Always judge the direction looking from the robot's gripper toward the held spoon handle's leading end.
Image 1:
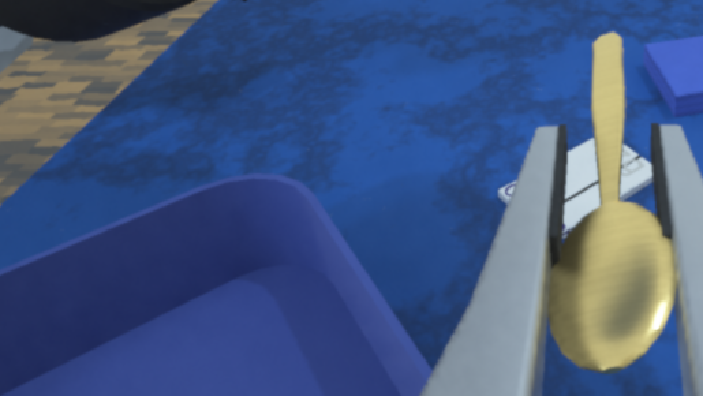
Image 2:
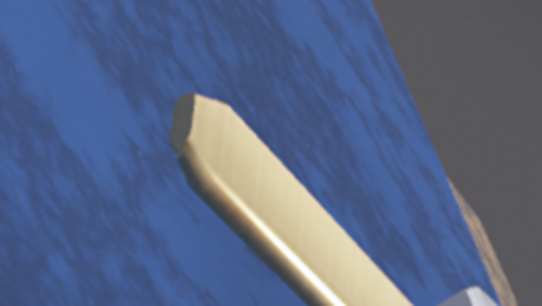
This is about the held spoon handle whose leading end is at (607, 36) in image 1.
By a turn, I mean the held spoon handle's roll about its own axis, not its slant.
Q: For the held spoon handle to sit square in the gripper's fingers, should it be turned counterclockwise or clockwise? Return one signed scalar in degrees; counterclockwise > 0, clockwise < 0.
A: -18
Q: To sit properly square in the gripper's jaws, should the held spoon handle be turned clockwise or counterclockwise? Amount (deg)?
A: clockwise, 18 deg
